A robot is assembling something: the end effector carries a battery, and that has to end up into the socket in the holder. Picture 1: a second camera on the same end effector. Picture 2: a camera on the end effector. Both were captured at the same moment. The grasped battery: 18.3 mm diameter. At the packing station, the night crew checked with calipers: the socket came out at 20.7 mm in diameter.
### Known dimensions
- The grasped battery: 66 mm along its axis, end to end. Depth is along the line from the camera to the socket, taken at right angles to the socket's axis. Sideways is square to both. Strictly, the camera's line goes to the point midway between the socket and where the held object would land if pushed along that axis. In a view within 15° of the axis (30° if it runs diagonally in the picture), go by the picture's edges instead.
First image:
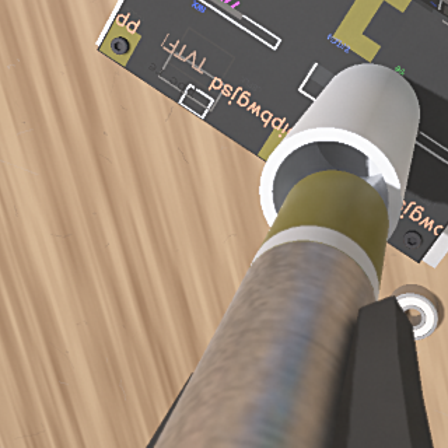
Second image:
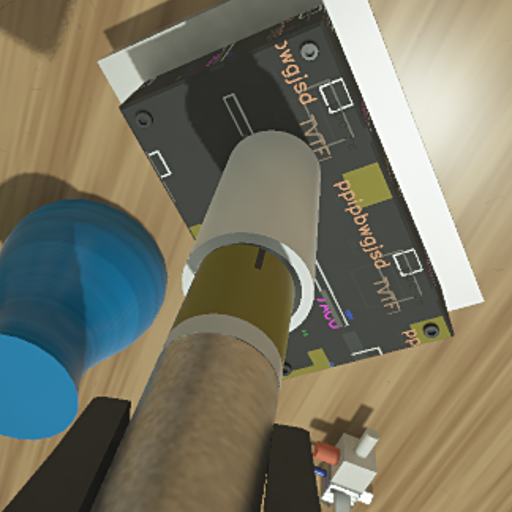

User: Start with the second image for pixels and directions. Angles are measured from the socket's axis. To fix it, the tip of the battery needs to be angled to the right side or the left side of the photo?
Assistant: It needs to be angled to the left side.

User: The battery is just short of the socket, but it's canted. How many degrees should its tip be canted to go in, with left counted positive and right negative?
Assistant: +2°

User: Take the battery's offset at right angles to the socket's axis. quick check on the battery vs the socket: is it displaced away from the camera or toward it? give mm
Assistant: toward the camera, 3.0 mm

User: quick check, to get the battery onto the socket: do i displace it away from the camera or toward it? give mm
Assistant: away from the camera, 3.0 mm

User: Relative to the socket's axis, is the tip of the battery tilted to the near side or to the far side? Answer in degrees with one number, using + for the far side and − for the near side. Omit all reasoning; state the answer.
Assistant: 1

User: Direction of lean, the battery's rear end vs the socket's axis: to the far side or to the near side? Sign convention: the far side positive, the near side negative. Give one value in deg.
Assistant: -1
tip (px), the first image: [335, 220]
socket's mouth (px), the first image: [329, 197]
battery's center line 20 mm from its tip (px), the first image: [311, 291]
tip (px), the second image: [244, 286]
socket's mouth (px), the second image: [247, 289]
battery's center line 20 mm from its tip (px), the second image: [220, 369]
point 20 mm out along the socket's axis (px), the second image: [228, 371]
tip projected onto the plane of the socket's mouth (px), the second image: [247, 275]
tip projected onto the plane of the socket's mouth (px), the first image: [338, 211]

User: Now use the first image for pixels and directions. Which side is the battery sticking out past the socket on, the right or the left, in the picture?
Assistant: right

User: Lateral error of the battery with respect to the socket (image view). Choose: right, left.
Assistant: Right
